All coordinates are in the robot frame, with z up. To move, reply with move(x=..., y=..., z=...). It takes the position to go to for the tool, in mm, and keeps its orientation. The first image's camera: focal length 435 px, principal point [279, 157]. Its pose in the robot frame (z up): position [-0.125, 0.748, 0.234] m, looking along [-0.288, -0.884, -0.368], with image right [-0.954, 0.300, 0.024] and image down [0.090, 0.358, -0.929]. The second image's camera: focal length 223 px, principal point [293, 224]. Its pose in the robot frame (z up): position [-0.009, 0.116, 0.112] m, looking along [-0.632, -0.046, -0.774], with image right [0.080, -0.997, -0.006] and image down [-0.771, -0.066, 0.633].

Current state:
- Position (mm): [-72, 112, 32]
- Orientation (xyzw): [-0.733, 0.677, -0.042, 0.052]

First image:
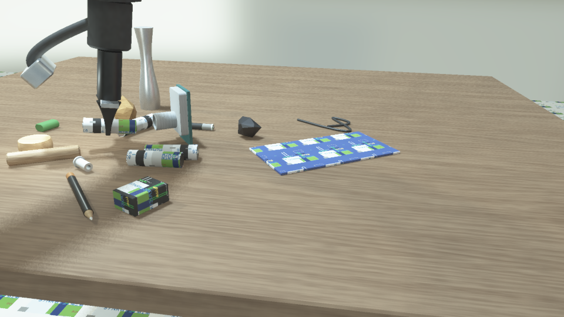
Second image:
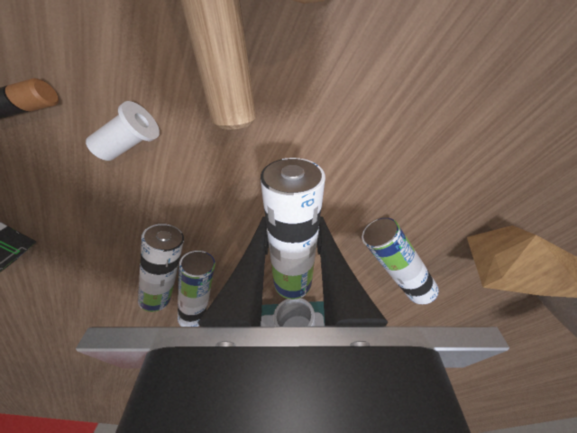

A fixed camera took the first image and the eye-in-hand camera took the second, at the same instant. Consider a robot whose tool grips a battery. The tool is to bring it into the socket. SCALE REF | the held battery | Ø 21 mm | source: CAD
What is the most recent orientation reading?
[-0.733, 0.677, -0.042, 0.052]
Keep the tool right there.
move(x=-72, y=112, z=32)
